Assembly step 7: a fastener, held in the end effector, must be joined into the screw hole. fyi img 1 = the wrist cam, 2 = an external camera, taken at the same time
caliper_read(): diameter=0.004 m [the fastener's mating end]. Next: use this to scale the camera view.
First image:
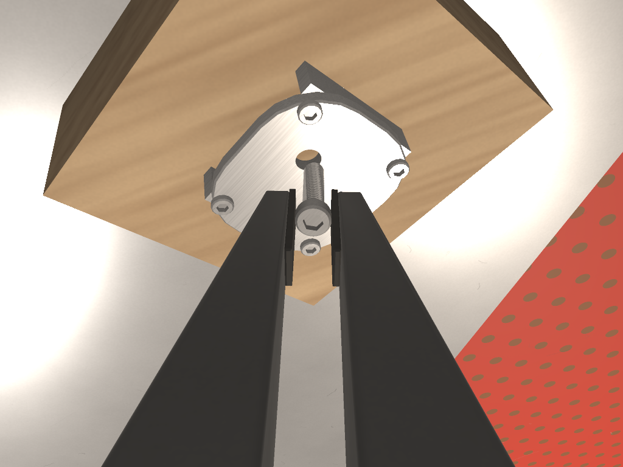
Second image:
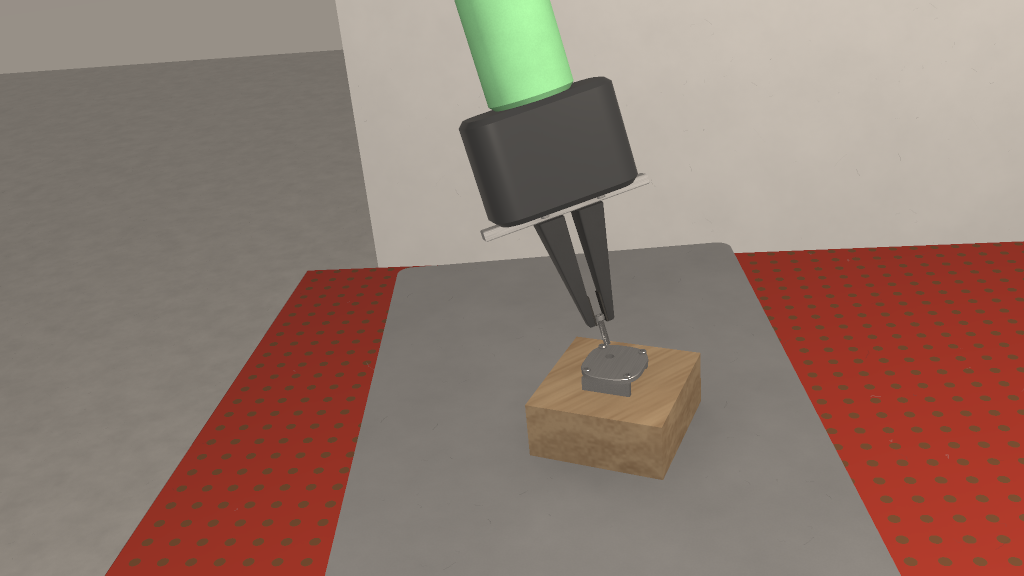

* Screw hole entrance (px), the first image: (308, 160)
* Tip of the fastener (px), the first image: (313, 171)
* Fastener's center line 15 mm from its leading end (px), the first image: (313, 210)
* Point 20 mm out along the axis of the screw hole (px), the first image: (324, 229)
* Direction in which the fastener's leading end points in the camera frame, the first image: [0.01, -0.55, 0.83]
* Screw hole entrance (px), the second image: (609, 356)
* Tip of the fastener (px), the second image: (607, 344)
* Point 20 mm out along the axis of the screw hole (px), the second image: (608, 327)
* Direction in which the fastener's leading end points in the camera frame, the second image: [0.30, 0.92, 0.25]
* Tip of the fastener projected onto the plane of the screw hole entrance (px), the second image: (608, 354)
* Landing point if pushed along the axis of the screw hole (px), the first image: (308, 149)
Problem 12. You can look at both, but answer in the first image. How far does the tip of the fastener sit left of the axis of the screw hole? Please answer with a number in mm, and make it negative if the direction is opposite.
-1
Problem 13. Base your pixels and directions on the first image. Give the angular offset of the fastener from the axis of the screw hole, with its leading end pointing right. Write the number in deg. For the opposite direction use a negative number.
6.4
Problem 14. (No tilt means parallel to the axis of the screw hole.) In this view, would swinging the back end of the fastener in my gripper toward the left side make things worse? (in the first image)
Yes
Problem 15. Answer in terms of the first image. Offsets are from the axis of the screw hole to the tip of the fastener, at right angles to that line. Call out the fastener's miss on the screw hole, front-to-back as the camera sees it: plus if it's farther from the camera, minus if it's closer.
-3 mm
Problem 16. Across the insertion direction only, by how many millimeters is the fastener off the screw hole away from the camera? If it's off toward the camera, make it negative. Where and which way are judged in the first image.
-3 mm
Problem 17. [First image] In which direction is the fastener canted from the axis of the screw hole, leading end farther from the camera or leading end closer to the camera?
Farther
